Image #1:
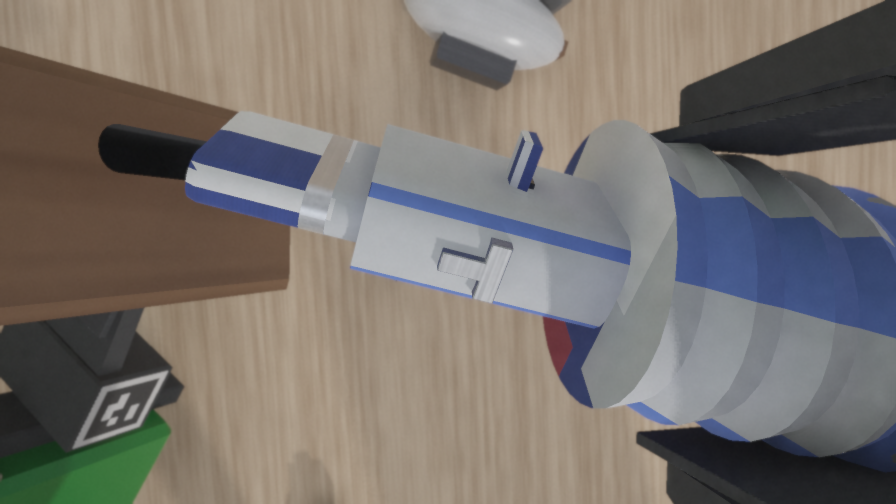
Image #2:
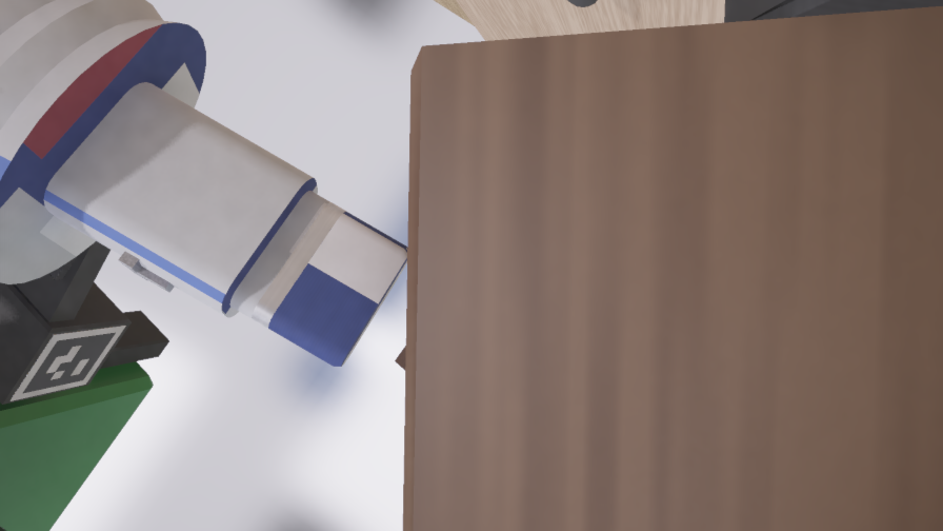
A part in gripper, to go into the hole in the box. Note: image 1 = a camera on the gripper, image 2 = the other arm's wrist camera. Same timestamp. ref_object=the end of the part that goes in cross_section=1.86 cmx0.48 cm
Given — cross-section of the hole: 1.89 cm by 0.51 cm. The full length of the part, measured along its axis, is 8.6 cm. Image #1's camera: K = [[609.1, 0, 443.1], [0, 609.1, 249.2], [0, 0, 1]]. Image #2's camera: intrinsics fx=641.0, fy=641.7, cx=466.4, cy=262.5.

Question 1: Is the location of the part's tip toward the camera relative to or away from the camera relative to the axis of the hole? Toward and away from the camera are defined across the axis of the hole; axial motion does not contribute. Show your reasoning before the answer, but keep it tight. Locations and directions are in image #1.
Image #1: leading end at (217, 150), hole at (172, 156)
Image #2: leading end at (377, 308), hole at (451, 281)
Let g be the gap along the axis, d the offset away from image #1's camera, and s the offset downward in image #1
s ≈ -0.5 mm
In image #1 it looks 4.3 mm out along the axis: 0.69 g + 0.72 d = 4.3
In image #2 it looks 9.7 mm out along the axis: 0.95 g - 0.03 d + 0.3 s = 9.7
Solving: g = 10.2 mm, d = -3.8 mm
=> Toward
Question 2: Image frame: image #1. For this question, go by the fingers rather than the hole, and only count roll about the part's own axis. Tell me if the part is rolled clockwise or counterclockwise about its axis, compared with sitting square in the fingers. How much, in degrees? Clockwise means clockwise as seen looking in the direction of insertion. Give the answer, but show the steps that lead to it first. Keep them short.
Across its leading end, its midline runs from (215, 170) to (219, 129)
Square in the fingers, that would run from (211, 171) to (222, 128)
So it's rolled about 27° counterclockwise
=> 27° counterclockwise
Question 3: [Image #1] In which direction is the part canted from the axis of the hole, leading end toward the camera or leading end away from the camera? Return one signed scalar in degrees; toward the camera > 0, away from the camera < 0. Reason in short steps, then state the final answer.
If it were straight, the part would be seen about 48° from end-on
It's seen about 76° from end-on
Its back end leans 76 - 48 = 28° away from the camera, so its leading end points toward the camera
=> 28
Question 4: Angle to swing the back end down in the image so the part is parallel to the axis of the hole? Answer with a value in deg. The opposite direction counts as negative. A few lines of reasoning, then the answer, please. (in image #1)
Leading end at (217, 150)
50 mm back along its center line: (662, 267)
If it were straight, that would be at (765, 130)
The difference has a component of 159.2 px down in the image
At about 10.76 px/mm, that's 159.2 / 10.76 = 14.8 mm
Its back end leans asin(14.8 / 50) = 17° that way, so its leading end points up in the image
=> -17
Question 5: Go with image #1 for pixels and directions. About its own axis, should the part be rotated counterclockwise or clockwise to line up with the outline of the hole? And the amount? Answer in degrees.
24° clockwise
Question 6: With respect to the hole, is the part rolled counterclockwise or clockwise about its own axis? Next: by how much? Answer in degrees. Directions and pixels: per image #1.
24° counterclockwise
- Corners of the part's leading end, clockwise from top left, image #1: (188, 158), (244, 106), (239, 143), (183, 204)
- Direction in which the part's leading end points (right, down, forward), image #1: [-0.96, -0.25, -0.13]
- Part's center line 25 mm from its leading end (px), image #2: (214, 213)
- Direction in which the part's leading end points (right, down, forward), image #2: [0.87, 0.50, -0.01]
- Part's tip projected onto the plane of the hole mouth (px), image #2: (451, 311)
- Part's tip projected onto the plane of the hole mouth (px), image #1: (144, 153)
